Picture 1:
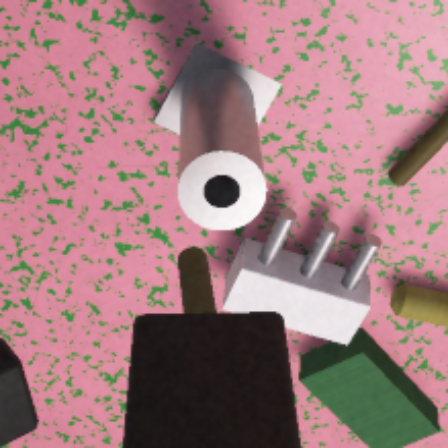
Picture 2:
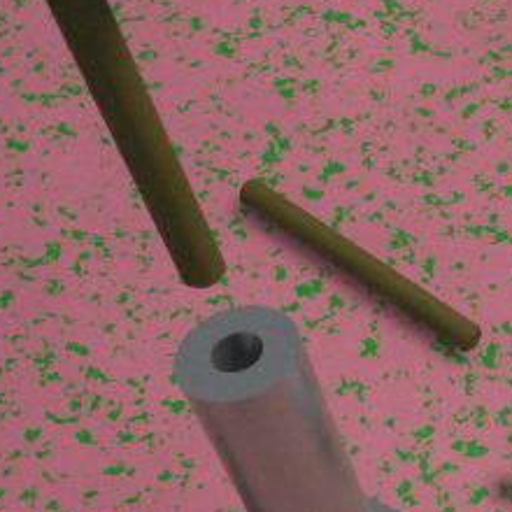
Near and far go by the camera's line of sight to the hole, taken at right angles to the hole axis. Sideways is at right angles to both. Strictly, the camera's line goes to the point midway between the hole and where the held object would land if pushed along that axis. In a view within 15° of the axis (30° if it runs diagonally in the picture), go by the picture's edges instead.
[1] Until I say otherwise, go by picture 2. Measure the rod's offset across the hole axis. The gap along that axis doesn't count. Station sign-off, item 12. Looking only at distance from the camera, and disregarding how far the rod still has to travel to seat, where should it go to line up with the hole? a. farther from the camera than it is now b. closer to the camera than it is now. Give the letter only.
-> a
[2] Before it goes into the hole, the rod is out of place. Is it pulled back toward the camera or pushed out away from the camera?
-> Pulled back
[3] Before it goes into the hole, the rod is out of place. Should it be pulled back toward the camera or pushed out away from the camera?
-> Pushed out
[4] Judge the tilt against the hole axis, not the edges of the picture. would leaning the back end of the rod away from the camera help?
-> no
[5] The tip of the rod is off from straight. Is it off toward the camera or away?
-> toward
